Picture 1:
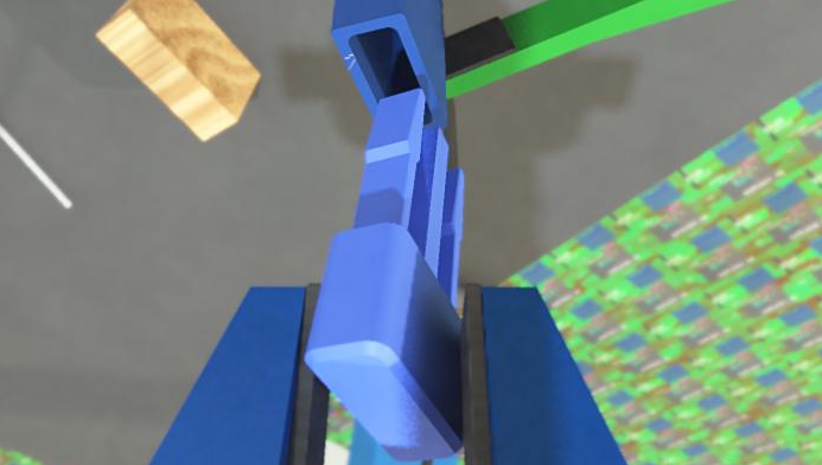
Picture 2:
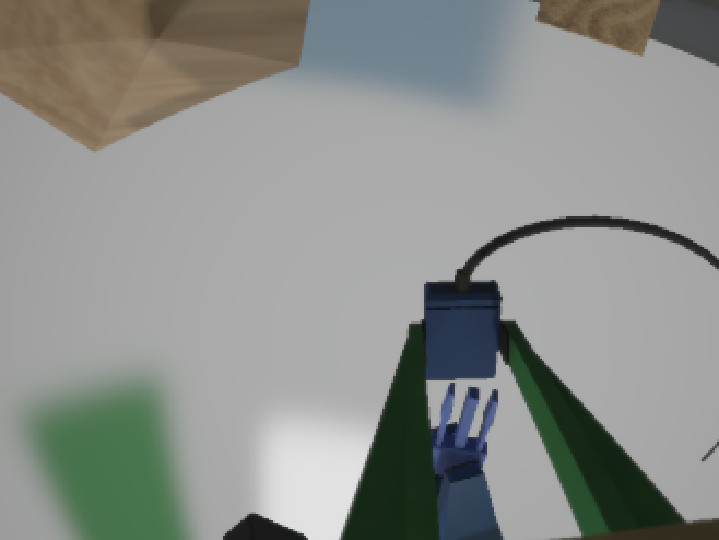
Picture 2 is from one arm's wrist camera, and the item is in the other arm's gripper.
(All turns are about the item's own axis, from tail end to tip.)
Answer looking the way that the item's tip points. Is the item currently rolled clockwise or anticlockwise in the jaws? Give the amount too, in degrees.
22.7° anticlockwise
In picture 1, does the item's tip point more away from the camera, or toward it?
away
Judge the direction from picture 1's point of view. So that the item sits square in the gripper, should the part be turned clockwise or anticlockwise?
clockwise
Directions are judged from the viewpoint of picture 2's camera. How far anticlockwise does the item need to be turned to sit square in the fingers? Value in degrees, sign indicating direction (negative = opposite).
22.7
